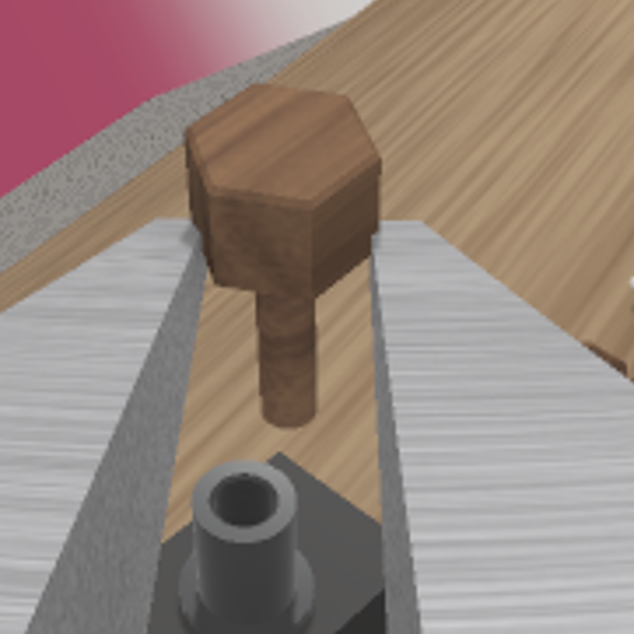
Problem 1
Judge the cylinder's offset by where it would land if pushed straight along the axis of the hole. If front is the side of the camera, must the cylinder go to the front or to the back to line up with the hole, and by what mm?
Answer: To the back, 1.8 mm.

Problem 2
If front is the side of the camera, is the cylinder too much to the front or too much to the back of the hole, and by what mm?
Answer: Too much to the front, 1.8 mm.

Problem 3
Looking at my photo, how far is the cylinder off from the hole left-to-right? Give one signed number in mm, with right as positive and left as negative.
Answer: +4.3 mm
